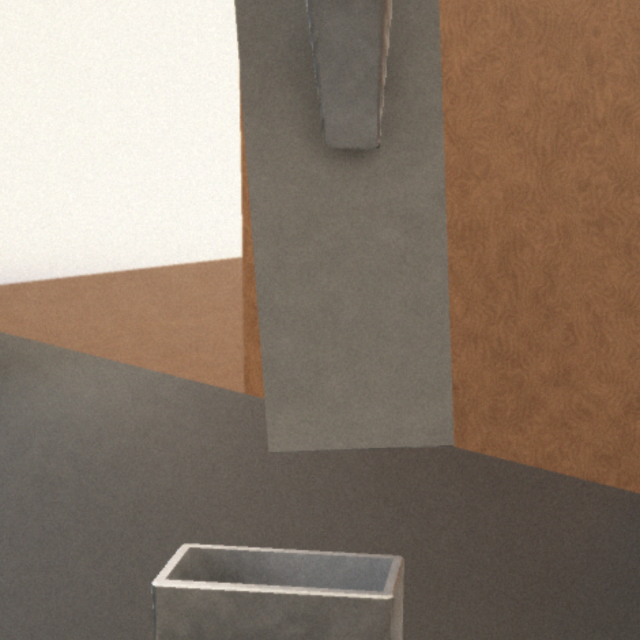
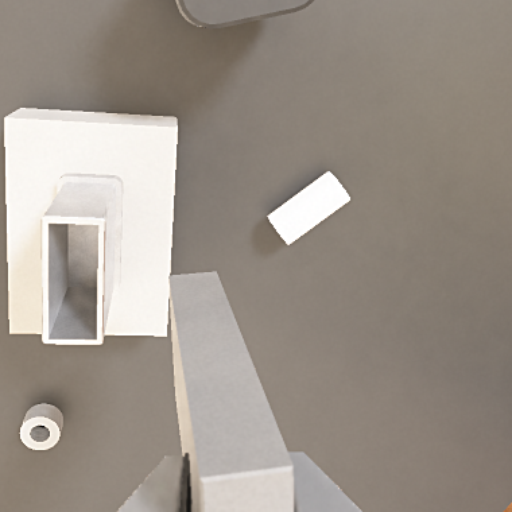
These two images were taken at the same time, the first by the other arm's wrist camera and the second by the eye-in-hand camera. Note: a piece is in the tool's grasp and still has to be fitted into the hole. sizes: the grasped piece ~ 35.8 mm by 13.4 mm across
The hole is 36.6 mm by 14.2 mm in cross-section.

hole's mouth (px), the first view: [283, 568]
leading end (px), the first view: [363, 442]
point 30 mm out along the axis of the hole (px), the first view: [282, 402]
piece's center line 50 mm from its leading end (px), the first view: [350, 187]
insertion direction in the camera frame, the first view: [-0.06, 0.95, 0.30]
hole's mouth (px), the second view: [73, 283]
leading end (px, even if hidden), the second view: [195, 333]
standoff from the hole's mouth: 12.5 mm
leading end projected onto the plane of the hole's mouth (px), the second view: [193, 312]
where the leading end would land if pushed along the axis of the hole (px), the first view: [362, 500]

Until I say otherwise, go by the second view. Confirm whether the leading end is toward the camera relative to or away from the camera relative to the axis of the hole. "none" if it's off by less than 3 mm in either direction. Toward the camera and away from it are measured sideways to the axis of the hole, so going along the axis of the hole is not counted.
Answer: away

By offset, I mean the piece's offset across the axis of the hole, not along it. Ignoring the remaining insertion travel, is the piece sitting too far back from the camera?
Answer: Yes.

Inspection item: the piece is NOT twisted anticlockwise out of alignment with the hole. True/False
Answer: False

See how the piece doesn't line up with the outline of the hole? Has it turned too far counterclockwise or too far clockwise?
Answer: counterclockwise

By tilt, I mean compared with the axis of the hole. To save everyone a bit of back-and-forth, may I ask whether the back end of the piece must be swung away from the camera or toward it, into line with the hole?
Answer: Away

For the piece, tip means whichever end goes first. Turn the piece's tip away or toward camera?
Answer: toward

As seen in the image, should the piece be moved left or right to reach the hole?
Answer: Left

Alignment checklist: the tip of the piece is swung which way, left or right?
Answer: left

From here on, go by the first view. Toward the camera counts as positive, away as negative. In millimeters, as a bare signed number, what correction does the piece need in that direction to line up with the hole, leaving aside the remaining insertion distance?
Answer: 33.7
